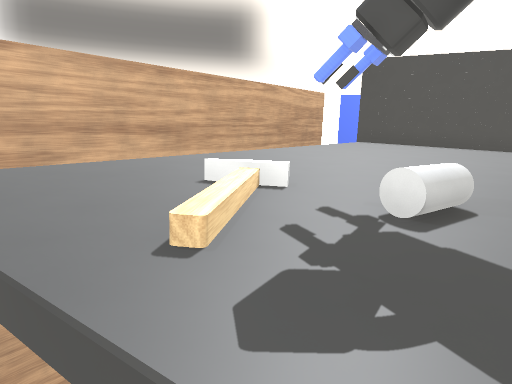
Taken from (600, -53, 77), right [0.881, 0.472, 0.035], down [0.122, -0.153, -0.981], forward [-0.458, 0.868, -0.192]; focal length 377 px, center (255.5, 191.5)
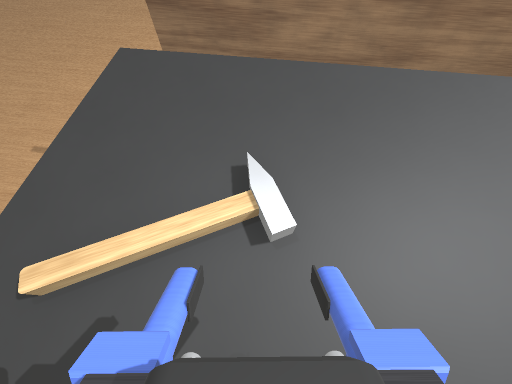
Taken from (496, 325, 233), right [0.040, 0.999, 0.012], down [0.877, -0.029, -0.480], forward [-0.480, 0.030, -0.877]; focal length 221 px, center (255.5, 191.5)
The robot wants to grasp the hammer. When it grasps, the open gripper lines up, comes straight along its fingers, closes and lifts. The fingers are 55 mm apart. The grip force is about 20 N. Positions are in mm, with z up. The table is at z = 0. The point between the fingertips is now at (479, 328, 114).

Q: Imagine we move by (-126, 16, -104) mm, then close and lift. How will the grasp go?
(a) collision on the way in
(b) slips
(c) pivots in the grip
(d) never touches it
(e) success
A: e

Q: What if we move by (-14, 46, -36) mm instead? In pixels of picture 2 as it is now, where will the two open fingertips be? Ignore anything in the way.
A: (282, 257) and (361, 256)

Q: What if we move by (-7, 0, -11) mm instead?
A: (208, 264) and (304, 263)

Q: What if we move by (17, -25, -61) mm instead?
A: (182, 313) and (259, 312)

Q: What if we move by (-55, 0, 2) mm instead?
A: (209, 179) and (297, 179)

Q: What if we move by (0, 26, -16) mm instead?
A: (254, 276) and (348, 275)

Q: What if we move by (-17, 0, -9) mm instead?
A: (208, 244) and (302, 244)

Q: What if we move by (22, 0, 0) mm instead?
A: (200, 324) and (318, 323)

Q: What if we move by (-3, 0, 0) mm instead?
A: (204, 267) and (310, 266)
